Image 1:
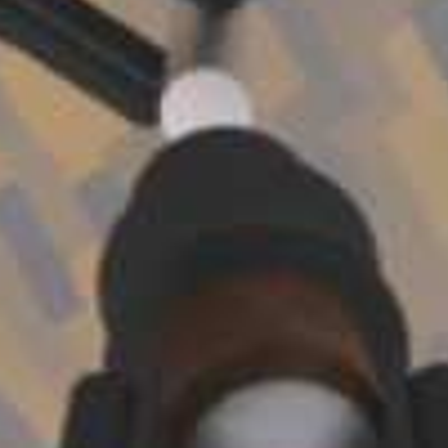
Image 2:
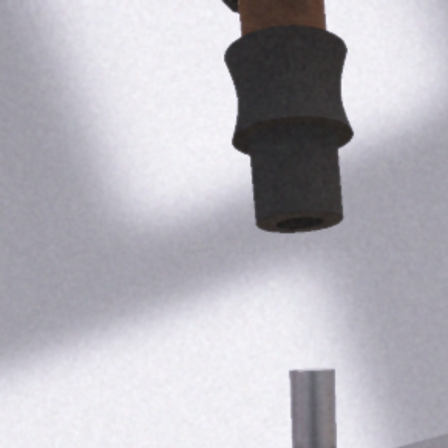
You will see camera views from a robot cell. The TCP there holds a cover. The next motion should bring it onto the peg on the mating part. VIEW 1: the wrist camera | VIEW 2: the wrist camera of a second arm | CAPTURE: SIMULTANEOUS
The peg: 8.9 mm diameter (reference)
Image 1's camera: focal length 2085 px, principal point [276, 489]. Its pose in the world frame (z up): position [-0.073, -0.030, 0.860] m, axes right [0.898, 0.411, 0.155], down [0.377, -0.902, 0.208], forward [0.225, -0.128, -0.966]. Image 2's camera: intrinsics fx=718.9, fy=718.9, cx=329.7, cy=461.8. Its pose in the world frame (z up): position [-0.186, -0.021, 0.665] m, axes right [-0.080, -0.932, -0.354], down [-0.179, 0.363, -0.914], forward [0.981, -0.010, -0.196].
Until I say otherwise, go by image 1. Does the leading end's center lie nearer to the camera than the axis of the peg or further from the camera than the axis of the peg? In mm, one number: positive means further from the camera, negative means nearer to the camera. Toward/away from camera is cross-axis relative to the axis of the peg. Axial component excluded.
-0.5

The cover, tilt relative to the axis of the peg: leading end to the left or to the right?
Left
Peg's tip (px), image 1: [206, 114]
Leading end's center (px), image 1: [223, 215]
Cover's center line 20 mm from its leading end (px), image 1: [245, 312]
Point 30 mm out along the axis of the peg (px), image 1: [199, 233]
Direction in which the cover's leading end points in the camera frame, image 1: [-0.11, -0.49, 0.87]
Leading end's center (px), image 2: [299, 223]
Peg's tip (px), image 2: [311, 369]
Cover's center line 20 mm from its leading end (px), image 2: [290, 112]
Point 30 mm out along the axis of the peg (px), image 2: [306, 206]
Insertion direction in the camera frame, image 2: [0.03, 0.98, 0.18]
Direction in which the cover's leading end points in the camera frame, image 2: [0.08, 0.99, 0.10]
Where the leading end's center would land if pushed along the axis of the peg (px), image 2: [304, 369]
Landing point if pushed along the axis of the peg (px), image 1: [226, 109]

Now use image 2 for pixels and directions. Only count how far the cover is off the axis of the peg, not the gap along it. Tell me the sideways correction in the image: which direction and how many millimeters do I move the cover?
Right, 1.3 mm

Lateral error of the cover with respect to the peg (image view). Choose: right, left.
Left
